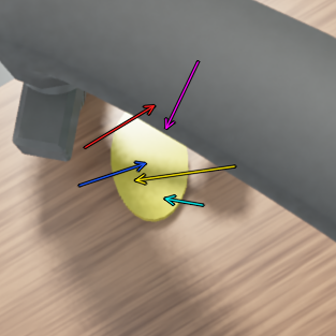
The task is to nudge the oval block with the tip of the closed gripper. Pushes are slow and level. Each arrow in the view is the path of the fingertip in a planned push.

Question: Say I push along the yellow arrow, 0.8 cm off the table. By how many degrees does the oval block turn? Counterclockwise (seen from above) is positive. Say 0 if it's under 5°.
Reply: -35
